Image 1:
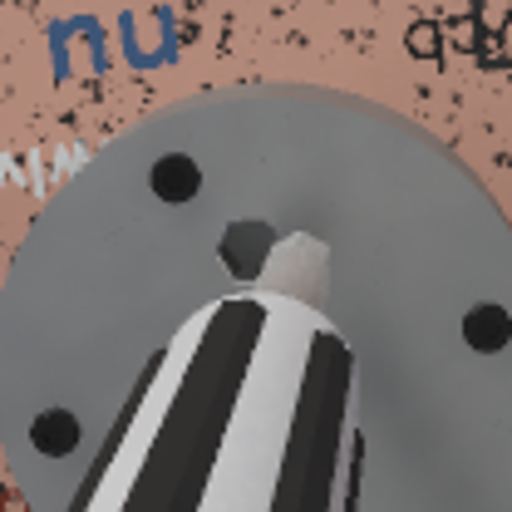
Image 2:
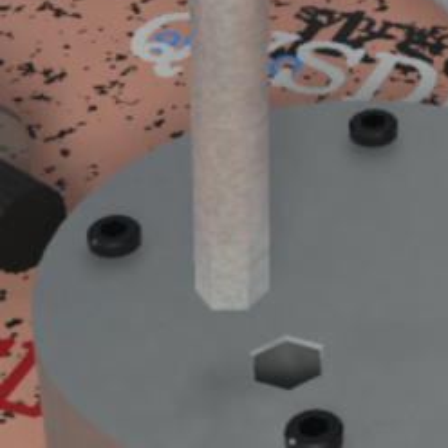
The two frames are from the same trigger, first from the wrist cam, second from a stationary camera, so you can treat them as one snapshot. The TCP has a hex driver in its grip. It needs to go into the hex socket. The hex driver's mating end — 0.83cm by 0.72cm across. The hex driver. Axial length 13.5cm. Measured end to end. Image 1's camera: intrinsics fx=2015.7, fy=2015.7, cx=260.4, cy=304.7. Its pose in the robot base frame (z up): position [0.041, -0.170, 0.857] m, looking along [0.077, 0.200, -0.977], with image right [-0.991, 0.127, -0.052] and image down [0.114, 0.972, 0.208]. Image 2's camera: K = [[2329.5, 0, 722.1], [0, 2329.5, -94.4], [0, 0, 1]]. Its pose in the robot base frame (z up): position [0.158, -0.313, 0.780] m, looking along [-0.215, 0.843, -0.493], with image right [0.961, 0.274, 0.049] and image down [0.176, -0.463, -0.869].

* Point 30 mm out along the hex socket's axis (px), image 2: (275, 150)
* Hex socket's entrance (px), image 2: (287, 362)
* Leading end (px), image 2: (232, 292)
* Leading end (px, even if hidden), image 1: (301, 261)
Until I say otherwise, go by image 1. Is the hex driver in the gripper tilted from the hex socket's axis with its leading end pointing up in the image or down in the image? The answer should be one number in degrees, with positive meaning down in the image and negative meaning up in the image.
-2
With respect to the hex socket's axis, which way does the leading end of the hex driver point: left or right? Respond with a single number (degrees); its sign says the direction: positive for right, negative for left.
+2
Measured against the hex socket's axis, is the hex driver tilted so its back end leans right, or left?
Left
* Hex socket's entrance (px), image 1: (250, 251)
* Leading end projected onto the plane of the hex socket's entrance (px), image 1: (302, 250)
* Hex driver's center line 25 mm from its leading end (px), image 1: (286, 307)
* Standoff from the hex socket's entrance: 8.0 mm
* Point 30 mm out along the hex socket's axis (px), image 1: (236, 298)
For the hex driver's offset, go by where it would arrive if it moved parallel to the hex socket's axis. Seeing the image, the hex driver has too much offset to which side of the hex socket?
The right
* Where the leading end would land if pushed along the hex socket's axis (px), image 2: (235, 346)
